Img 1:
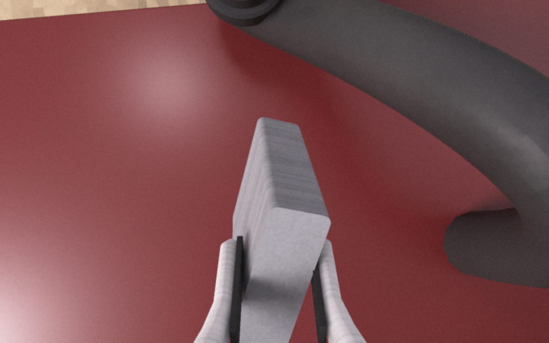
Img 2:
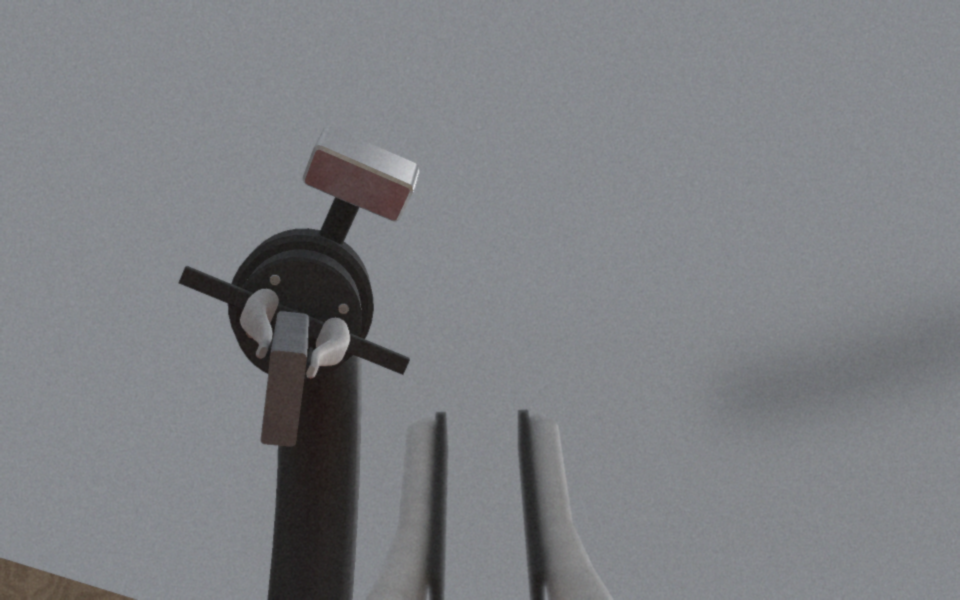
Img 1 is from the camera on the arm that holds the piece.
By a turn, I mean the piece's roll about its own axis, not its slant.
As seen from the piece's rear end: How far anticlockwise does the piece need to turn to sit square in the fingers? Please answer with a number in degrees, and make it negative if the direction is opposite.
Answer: +16.0

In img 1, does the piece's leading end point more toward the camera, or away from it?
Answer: Away
